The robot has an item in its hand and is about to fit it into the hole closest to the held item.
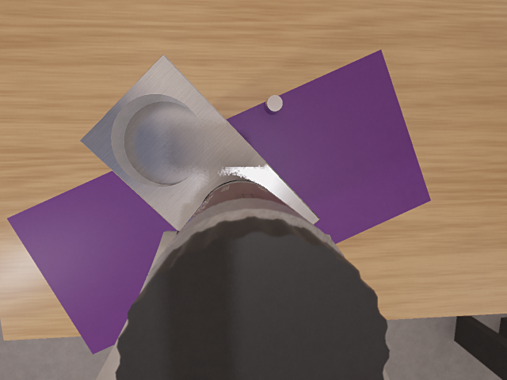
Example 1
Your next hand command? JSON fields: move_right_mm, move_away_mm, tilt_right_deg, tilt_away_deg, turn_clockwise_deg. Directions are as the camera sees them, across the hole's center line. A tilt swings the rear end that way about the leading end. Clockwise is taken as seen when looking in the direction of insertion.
{"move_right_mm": -0.5, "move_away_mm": 0.4, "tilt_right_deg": -1, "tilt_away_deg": 0, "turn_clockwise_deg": 0}
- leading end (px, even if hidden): (241, 222)
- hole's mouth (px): (240, 222)
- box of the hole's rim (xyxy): [197, 180, 282, 262]
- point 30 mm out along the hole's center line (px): (241, 236)
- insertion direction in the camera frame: [-0.05, -0.11, 0.99]
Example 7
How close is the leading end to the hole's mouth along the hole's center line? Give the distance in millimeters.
Can't tell exactly at this size: roughly 0 to 14 mm. A closer look would help.
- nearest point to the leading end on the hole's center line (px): (240, 222)
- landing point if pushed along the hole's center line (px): (241, 221)
